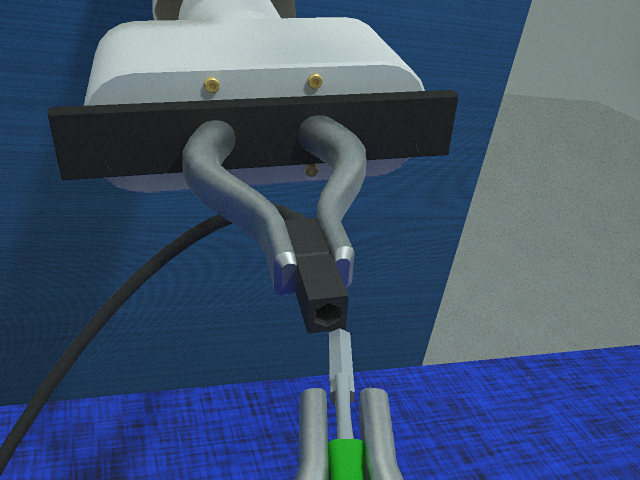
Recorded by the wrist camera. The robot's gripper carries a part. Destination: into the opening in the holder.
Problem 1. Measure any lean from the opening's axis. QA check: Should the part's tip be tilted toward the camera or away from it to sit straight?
The tip should be tilted 4° toward the camera.
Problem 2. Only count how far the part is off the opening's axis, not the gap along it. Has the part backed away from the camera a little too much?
Yes
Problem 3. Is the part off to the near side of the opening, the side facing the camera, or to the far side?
far
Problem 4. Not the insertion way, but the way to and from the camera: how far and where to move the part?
7.1 mm closer to the camera
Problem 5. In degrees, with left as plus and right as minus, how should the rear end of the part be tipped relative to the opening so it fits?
-11°
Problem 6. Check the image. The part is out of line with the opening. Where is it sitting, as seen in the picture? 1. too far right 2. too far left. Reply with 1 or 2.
1
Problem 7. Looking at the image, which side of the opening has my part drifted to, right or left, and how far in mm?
Right, 0.7 mm
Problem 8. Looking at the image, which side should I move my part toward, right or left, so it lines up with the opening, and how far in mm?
Left, 0.7 mm
